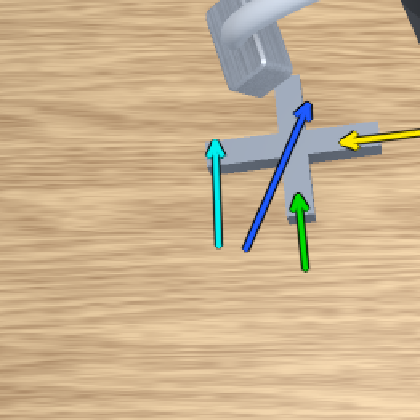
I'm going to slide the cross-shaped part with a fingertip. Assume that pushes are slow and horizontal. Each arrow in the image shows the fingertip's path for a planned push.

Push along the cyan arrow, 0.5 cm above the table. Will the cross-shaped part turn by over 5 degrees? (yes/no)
yes

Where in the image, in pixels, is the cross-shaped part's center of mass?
[294, 148]

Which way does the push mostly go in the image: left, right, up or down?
up

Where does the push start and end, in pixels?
From [218, 245] to [215, 142]
